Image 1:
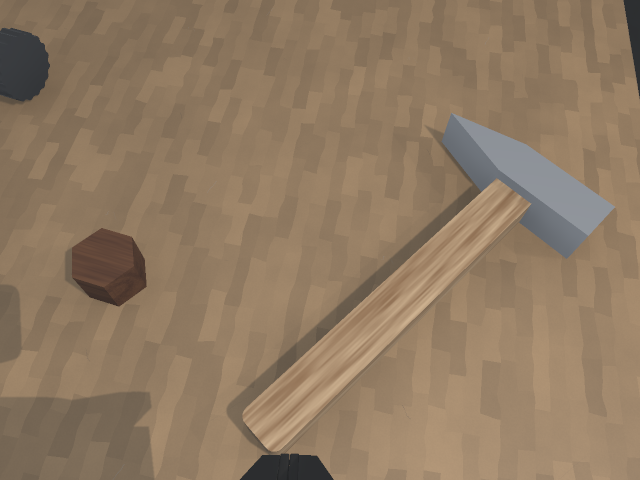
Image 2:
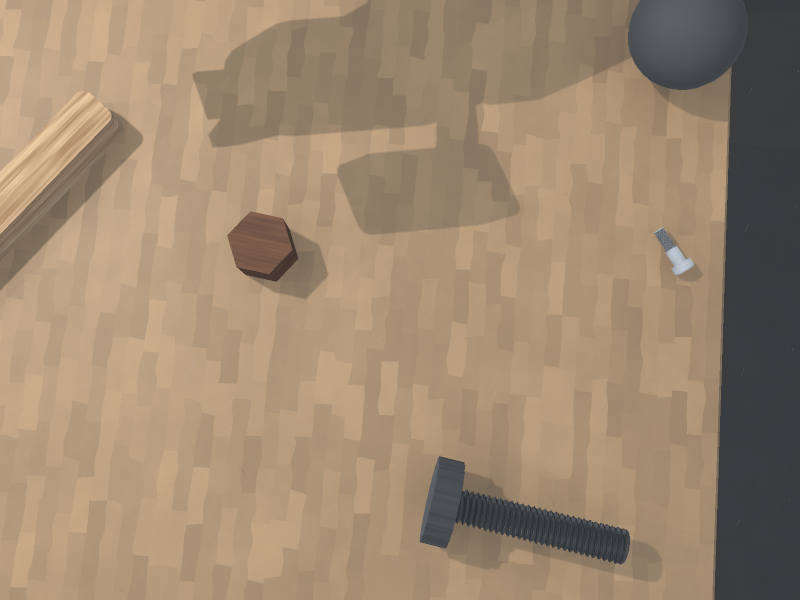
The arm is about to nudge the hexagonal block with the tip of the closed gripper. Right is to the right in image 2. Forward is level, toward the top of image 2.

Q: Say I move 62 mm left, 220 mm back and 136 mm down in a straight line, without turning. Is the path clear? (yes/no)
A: yes
